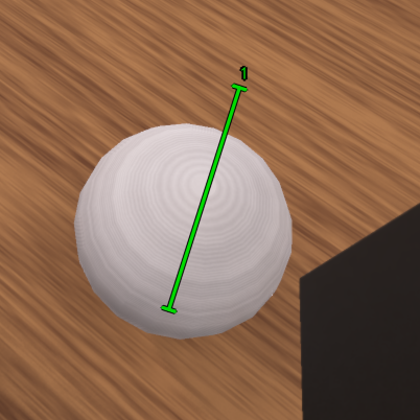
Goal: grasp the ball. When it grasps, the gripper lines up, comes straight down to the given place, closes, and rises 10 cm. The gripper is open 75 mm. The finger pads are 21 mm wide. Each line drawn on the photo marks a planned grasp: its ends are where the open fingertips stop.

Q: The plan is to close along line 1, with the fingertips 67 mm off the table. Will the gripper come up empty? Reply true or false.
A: true
